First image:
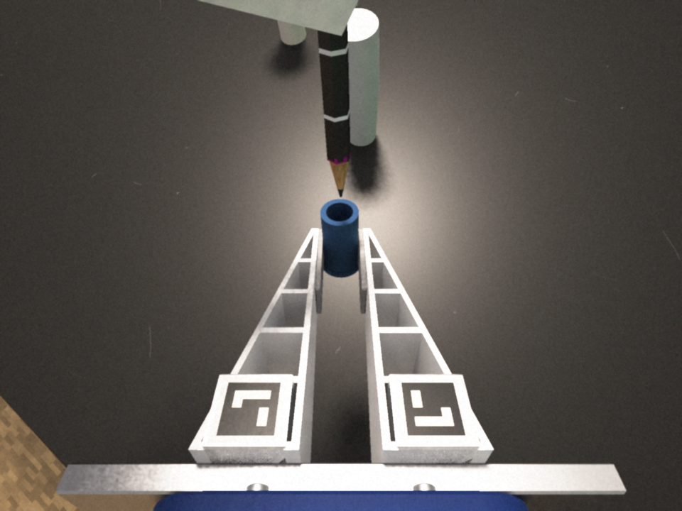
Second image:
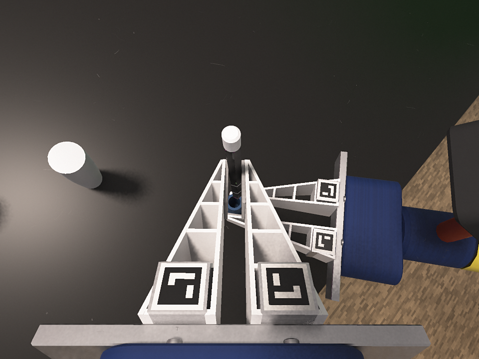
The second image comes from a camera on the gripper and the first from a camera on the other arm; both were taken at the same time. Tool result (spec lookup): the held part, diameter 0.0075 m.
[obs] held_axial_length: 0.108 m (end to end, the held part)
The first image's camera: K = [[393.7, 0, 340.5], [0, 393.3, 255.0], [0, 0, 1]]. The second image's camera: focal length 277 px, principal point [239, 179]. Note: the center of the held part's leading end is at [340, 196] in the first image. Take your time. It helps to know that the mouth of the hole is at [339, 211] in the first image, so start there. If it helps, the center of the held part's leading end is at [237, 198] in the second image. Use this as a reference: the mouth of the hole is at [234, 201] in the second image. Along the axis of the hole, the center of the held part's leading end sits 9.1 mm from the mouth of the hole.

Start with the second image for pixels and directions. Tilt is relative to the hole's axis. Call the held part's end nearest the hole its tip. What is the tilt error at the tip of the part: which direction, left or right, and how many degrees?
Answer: Right, 2°
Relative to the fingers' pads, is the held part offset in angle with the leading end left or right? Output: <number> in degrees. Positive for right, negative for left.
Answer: 2
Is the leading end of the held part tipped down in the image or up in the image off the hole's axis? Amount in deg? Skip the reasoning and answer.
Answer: 1 deg up
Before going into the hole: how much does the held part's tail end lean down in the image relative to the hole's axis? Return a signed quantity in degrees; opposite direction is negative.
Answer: 1
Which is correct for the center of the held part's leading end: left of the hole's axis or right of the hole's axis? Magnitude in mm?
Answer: 2.4 mm right
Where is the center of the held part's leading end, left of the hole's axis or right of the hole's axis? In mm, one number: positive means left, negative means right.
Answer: -2.4
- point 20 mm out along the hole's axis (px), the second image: [234, 195]
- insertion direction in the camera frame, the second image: [-0.02, 0.31, 0.95]
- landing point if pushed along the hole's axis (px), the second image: [237, 201]
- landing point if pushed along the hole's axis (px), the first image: [341, 216]
